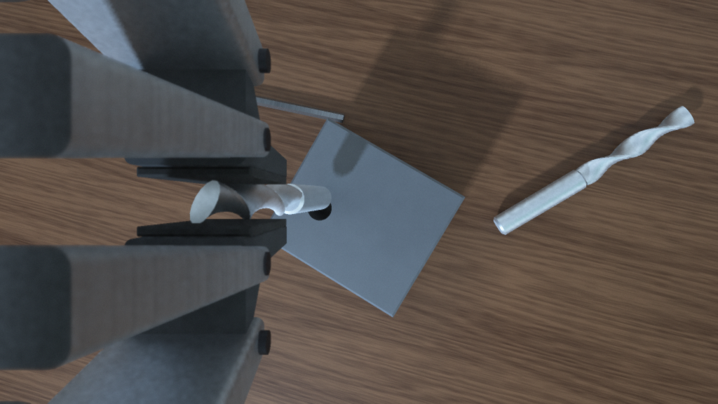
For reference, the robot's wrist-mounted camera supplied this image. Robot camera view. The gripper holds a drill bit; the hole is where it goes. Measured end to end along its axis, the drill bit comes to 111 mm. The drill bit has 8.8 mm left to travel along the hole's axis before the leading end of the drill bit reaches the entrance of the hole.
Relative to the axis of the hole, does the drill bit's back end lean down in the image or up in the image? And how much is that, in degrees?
1 degree down
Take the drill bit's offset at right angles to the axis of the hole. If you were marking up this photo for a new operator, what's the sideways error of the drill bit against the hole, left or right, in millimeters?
Right, 2.4 mm
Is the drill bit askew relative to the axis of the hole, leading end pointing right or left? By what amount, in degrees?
1 degree right
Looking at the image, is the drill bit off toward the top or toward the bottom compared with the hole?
It's off toward the top of the image.
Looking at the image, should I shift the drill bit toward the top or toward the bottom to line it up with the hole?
Shift it toward the bottom of the image.
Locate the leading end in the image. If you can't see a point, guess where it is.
(320, 197)
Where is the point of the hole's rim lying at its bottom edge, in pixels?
(319, 220)
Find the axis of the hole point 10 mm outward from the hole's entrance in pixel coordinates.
(315, 208)
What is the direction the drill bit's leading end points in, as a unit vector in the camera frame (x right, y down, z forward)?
[0.13, -0.02, 0.99]
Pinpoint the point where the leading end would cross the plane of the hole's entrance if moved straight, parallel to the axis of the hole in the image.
(324, 197)
